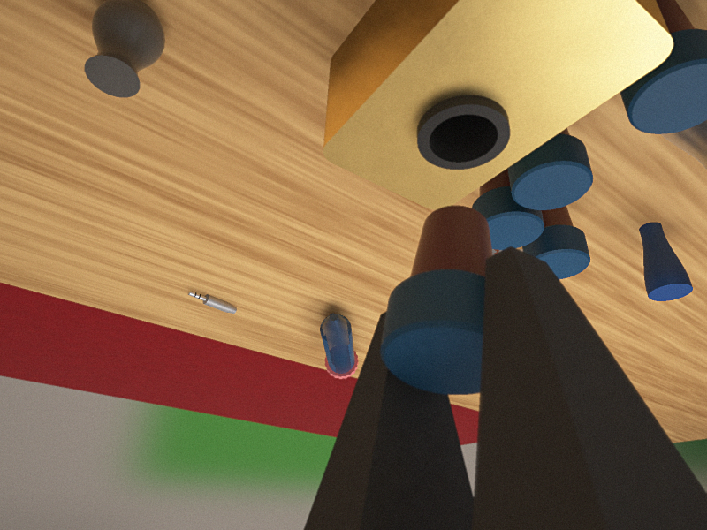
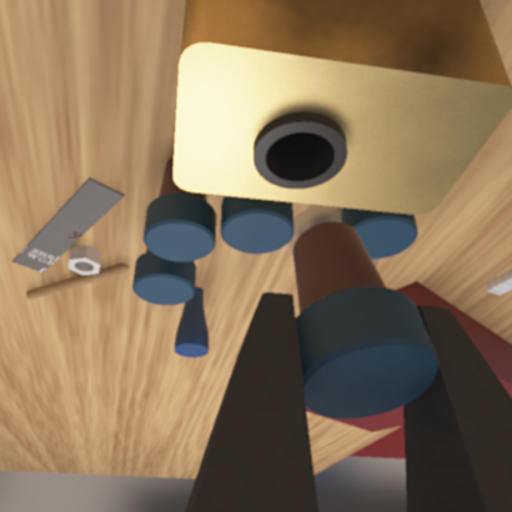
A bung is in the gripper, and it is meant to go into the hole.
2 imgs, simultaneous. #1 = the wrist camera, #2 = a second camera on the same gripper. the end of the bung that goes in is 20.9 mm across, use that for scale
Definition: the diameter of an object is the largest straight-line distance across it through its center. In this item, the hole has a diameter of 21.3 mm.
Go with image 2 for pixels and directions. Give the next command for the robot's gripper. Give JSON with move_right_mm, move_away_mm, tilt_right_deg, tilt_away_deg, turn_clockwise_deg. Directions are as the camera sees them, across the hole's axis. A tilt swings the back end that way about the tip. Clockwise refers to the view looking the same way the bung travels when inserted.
{"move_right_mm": -5.2, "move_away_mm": 8.0, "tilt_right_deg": -8, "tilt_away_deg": 11, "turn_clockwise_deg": 0}
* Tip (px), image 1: (455, 229)
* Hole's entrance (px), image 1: (463, 139)
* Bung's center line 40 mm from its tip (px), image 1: (447, 360)
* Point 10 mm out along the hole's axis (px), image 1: (465, 164)
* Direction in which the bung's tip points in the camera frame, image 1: [0.17, -0.75, 0.64]
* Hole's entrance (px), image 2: (300, 158)
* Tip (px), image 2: (326, 247)
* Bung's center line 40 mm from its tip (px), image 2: (367, 381)
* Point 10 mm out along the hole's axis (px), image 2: (301, 183)
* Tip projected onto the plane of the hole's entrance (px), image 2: (315, 136)
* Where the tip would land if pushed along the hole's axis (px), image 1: (447, 122)

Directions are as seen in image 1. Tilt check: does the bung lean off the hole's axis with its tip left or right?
Right

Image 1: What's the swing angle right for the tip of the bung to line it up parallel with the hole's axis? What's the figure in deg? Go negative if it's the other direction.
-5
